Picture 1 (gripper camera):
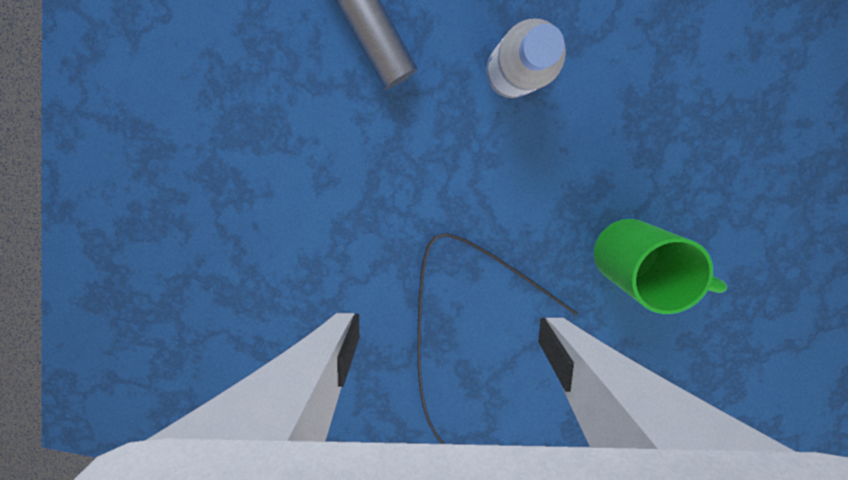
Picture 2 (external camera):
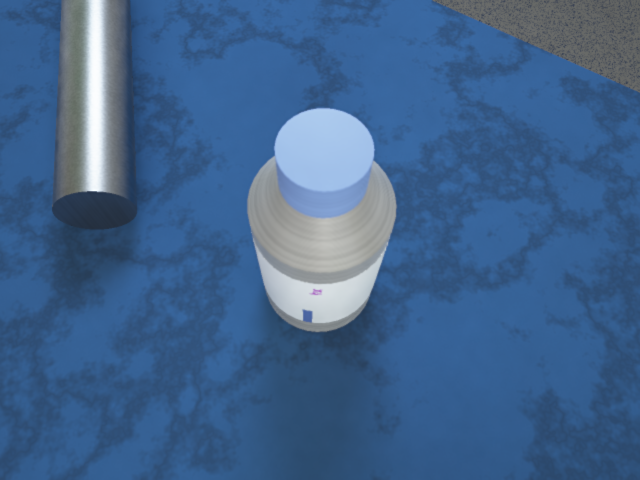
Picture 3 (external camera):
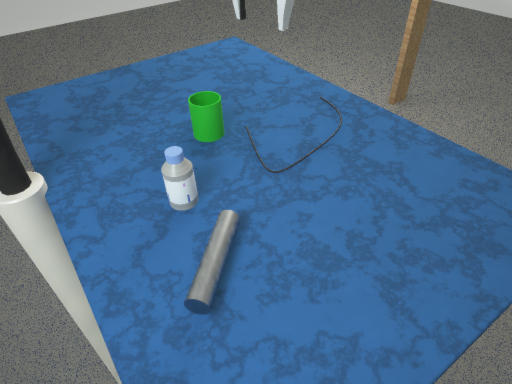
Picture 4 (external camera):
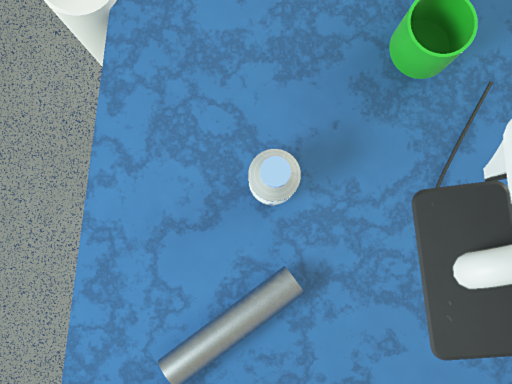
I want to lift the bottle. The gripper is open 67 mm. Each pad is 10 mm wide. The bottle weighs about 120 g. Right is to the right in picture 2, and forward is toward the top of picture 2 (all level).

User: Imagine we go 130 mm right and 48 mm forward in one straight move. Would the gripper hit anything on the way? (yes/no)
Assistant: no
